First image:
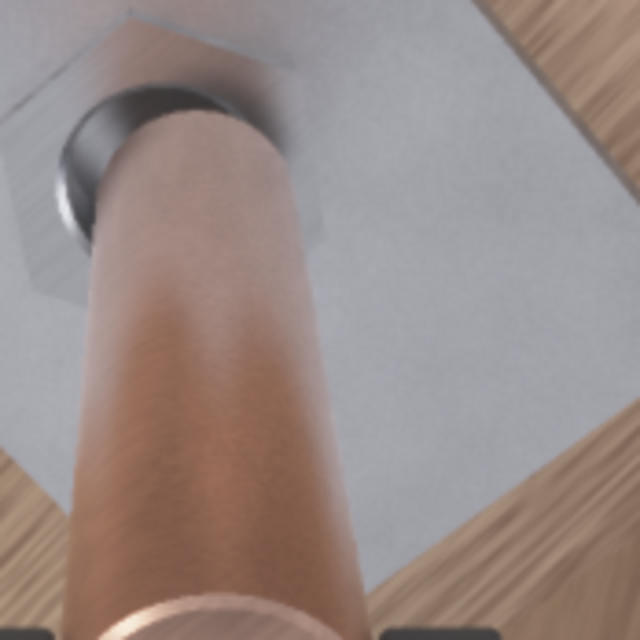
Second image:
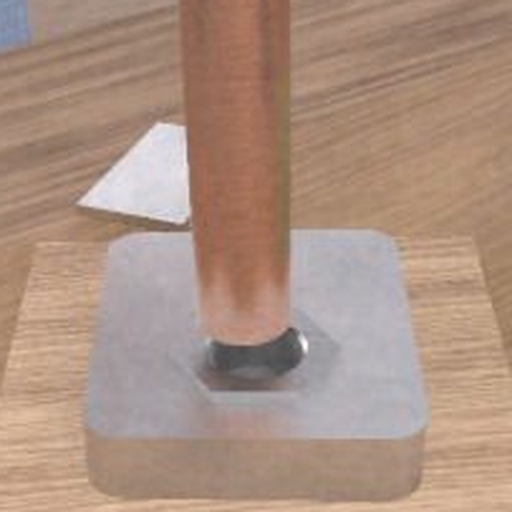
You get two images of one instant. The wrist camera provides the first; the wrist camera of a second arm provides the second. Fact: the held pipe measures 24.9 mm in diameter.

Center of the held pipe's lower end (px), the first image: (196, 207)
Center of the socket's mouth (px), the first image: (163, 184)
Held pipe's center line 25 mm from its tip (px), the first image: (199, 275)
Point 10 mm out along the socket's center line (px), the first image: (163, 212)
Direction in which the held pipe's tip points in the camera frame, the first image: [0.01, -0.38, 0.92]
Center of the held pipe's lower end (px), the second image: (244, 316)
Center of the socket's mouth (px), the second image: (255, 347)
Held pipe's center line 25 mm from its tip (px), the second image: (241, 236)
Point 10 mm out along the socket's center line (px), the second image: (255, 315)
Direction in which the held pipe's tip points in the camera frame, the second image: [0.11, 0.79, 0.61]
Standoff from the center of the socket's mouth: 8 mm
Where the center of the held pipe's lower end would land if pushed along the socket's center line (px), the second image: (244, 341)
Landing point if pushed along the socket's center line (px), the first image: (194, 185)
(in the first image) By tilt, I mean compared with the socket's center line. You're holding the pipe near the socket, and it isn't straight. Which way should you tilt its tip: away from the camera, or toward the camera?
toward
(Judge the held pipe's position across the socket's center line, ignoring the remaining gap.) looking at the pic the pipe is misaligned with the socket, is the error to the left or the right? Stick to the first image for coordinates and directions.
to the right
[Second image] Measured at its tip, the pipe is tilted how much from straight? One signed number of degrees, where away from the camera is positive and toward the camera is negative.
+2°
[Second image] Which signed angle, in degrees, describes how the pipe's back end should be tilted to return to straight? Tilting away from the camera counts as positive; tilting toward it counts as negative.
+2°
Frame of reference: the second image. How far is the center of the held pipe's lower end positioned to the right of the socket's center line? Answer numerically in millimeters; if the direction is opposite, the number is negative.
-3
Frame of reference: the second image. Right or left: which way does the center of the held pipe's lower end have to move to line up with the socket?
Right
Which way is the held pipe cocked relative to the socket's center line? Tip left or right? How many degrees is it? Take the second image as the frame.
1 degree right
